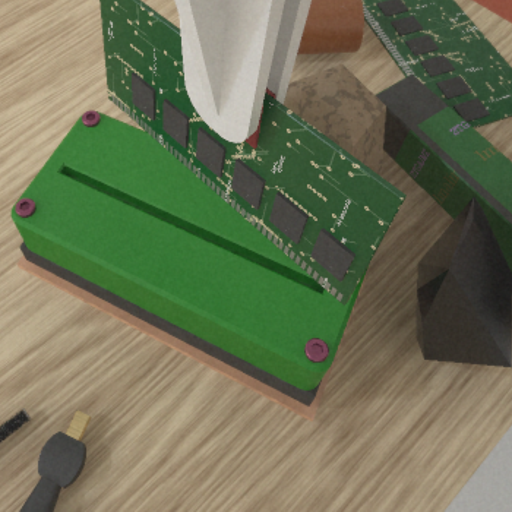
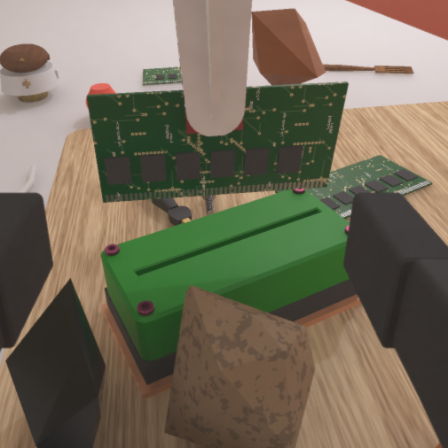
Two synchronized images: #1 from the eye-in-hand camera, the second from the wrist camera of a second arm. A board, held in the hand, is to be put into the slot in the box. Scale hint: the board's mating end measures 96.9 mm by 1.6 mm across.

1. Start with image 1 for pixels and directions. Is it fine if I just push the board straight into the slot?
Not yet. Swing the board's upper end 3° left and 5° to the near side, pivoting on its lower end. Turn it 20° counterclockwise, as seen from its upper end. Move the board 9 mm left and 3 mm to the far side. Then slide it straight in.
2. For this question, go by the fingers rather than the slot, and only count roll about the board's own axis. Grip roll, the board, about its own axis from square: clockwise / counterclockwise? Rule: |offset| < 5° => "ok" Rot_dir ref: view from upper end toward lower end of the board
ok
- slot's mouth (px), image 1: (184, 224)
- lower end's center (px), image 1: (213, 188)
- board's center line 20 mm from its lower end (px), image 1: (219, 145)
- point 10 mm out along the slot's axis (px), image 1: (184, 210)
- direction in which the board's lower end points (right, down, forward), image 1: [-0.02, 0.63, 0.77]
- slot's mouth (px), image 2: (234, 239)
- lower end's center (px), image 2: (217, 193)
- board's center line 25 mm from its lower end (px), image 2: (218, 144)
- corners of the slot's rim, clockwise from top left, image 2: (136, 270), (315, 208), (319, 211), (139, 274)
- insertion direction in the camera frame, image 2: [0.04, 0.82, 0.57]
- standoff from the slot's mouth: 29 mm
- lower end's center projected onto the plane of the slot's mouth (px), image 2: (218, 246)
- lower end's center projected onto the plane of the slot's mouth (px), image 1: (211, 232)
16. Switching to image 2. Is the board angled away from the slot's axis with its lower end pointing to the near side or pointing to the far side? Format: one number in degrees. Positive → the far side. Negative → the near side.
5
